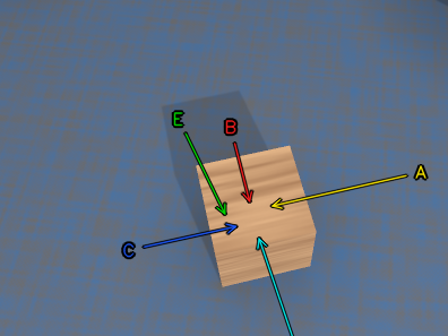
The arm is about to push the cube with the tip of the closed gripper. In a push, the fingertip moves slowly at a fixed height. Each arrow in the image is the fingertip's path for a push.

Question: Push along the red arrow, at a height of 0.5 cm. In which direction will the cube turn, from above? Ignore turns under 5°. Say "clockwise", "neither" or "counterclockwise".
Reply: neither
